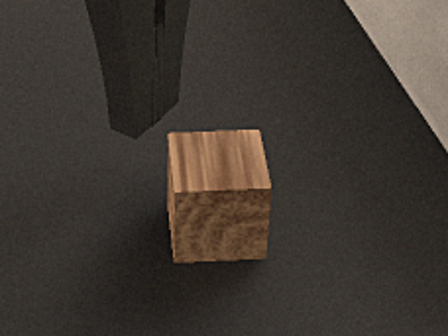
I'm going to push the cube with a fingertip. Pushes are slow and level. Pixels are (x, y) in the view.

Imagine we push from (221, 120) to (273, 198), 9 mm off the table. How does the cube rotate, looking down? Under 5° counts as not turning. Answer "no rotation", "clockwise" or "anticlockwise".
clockwise
